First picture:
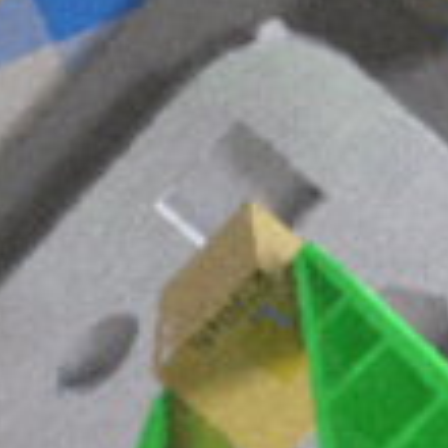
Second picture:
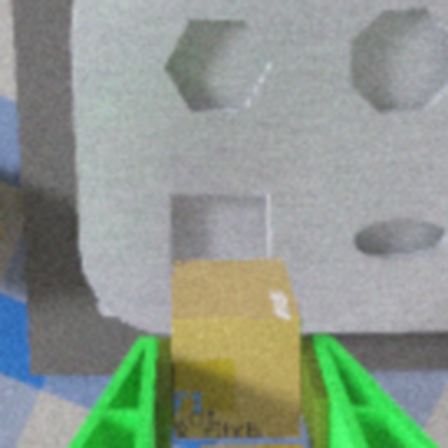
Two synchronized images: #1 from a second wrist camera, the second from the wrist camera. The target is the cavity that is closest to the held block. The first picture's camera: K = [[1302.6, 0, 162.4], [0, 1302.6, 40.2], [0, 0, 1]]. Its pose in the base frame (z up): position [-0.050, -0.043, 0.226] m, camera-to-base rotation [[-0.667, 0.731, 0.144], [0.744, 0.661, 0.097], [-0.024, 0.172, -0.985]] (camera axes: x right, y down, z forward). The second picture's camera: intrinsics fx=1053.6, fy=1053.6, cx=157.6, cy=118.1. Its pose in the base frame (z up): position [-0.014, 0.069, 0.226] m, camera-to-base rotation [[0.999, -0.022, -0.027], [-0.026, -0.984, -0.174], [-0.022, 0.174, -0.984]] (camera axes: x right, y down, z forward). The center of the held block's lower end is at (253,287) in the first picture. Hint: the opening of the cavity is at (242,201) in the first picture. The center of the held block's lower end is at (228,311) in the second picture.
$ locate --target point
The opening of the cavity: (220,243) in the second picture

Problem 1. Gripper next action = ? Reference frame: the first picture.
It's lined up and straight, so push it straight in.
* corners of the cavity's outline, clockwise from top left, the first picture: (238,120), (326,197), (246,280), (159,205)
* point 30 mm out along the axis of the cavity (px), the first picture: (250,262)
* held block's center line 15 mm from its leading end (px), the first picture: (258,330)
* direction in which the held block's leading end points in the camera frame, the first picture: [0.03, -0.17, 0.98]
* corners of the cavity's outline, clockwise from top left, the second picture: (171,197), (267,195), (268,287), (173,289)
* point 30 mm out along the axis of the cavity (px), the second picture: (226,292)
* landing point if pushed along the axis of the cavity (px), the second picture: (219,243)
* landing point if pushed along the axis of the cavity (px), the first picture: (242,201)
